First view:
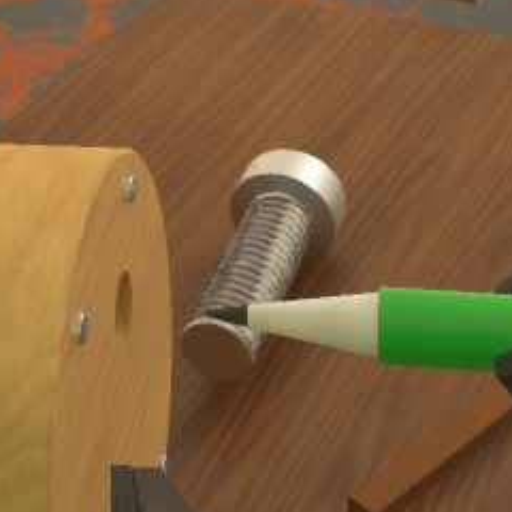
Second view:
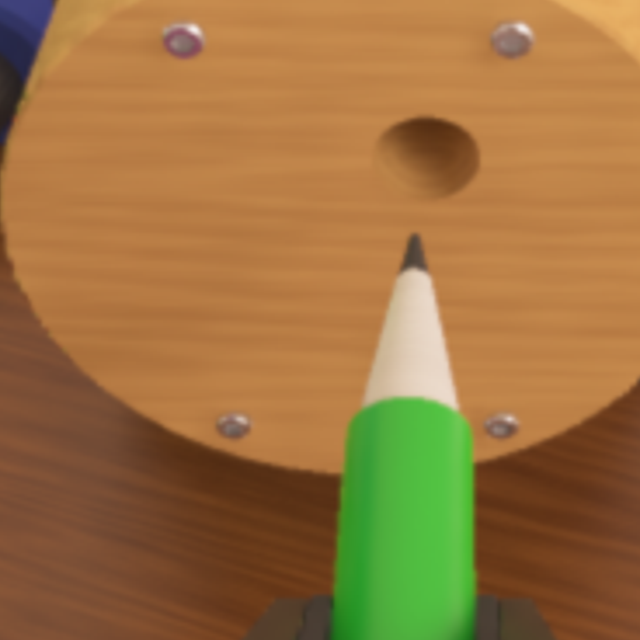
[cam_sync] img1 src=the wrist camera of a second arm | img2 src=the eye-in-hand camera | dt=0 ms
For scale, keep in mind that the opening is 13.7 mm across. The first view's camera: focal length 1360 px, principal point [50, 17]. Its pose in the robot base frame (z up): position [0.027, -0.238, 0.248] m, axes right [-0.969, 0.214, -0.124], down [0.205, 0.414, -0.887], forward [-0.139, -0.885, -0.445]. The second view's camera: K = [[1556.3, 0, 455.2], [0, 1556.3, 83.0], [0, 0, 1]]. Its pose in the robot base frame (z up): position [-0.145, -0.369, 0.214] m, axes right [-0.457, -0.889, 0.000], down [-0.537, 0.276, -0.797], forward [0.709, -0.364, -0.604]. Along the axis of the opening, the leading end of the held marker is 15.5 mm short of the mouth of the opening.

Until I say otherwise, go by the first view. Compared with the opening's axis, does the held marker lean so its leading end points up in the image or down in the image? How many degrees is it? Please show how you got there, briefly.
Leading end at [206, 313]
50 mm back along its center line: [499, 333]
If it were straight, that would be at [499, 333]
The difference has a component of 0.0 px up in the image
At about 6.05 px/mm, that's 0.0 / 6.05 = 0.0 mm
Its back end leans asin(0.0 / 50) = 0° that way
Answer: 0°
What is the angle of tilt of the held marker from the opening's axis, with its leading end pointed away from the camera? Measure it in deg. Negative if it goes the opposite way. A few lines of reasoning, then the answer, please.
If it were straight, the held marker would be seen about 81° from end-on
It's seen about 81° from end-on
Its back end leans 81 - 81 = 0°
Answer: 0
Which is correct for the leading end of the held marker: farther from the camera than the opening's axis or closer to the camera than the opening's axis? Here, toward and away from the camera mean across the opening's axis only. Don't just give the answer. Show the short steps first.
The first view: leading end at [206, 313], opening at [124, 308]
The second view: leading end at [415, 237], opening at [426, 159]
Let g be the gap along the axis, d the offset away from the first view's camera, and s the offset downward in the first view
s ≈ -0.1 mm
In the first view it looks 14.8 mm out along the axis: 0.97 g + 0.22 d = 14.8
In the second view it looks -1.1 mm across the axis (right is positive): 0.79 d - 0.62 s = -1.1
Solving: g = 15.6 mm, d = -1.5 mm
Answer: closer
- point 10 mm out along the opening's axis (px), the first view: [177, 311]
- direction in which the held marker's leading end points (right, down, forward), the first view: [-0.96, -0.01, 0.28]
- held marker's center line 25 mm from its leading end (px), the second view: [410, 399]
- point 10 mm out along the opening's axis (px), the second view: [425, 212]
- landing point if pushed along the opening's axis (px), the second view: [417, 152]
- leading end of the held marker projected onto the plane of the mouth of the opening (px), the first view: [122, 307]
